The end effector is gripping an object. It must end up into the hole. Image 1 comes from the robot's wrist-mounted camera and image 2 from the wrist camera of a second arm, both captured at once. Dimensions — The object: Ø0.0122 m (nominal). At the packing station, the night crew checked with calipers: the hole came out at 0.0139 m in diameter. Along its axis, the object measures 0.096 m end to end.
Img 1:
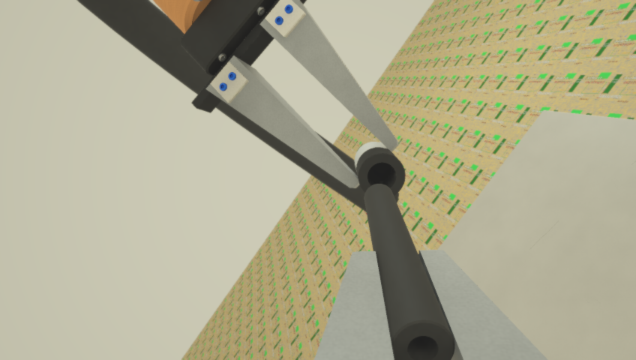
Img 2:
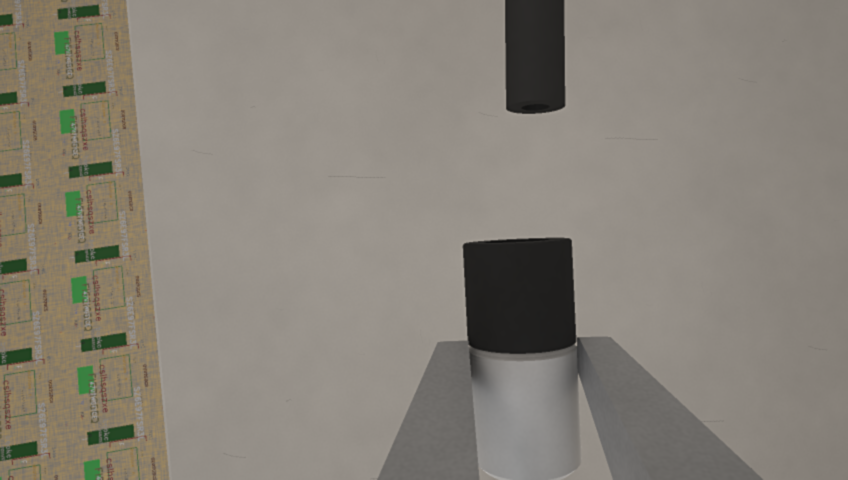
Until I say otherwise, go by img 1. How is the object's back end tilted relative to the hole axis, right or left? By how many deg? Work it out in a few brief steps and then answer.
Leading end at (378,197)
50 mm back along its center line: (393,247)
If it were straight, that would be at (395,240)
The difference has a component of 1.5 px left
At about 3.35 px/mm, that's 1.5 / 3.35 = 0.4 mm
Its back end leans asin(0.4 / 50) = 0° that way
=> 0 degrees

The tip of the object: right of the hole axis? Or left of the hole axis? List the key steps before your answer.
Leading end at (378,197), hole at (381,176)
Gap along the axis ≈ 27.7 mm
Pushed straight in, it lands at (373,183)
Its miss has a component of 8.5 px left
Scale that way ≈ 2.07 px/mm
Offset = 8.5 / 2.07 = 4.1 mm
=> Left

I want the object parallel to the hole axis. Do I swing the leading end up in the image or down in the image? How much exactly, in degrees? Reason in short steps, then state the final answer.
Leading end at (378,197)
50 mm back along its center line: (393,247)
If it were straight, that would be at (395,240)
The difference has a component of 7.4 px down in the image
At about 3.15 px/mm, that's 7.4 / 3.15 = 2.3 mm
Its back end leans asin(2.3 / 50) = 3° that way, so its leading end points up in the image
=> Down, 3 degrees

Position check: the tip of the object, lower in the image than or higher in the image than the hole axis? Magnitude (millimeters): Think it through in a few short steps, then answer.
Leading end at (378,197), hole at (381,176)
Gap along the axis ≈ 27.7 mm
Pushed straight in, it lands at (373,183)
Its miss has a component of 6.6 px down in the image
Scale that way ≈ 2.01 px/mm
Offset = 6.6 / 2.01 = 3.3 mm
=> Lower, 3.3 mm
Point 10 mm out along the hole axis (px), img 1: (384,181)
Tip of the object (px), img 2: (535,107)
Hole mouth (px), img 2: (516,240)
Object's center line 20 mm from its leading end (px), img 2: (534,11)
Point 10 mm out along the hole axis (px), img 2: (514,193)
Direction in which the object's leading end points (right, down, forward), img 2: [0.01, 1.00, 0.01]
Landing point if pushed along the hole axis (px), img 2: (541,239)
